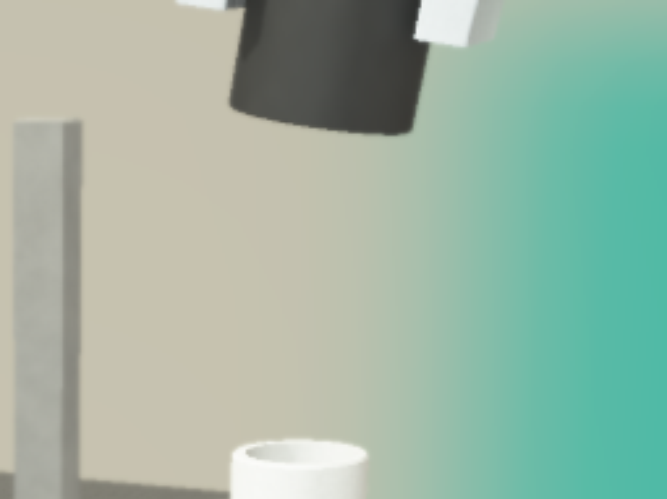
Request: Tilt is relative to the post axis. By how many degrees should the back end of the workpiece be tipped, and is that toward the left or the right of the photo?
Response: 8°, toward the left.
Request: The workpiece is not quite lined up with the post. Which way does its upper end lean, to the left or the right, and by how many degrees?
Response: To the right, 8°
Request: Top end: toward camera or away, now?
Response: toward
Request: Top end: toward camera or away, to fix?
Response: away
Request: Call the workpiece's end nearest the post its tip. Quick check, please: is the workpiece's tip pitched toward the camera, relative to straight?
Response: No
